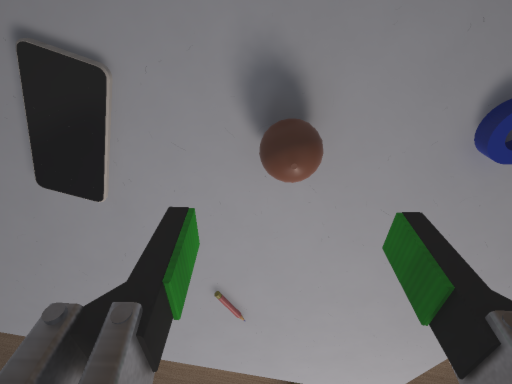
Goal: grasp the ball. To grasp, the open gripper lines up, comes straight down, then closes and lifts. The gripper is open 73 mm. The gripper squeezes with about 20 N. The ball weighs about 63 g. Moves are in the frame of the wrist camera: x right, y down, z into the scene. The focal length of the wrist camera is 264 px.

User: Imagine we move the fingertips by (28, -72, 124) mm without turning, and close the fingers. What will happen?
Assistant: A finger catches its edge, and pushes it aside.

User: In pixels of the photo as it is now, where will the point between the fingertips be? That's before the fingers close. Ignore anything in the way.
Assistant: (305, 123)

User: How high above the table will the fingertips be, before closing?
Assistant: 34 mm

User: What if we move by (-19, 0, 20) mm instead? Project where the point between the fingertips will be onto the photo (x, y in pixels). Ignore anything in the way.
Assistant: (244, 222)
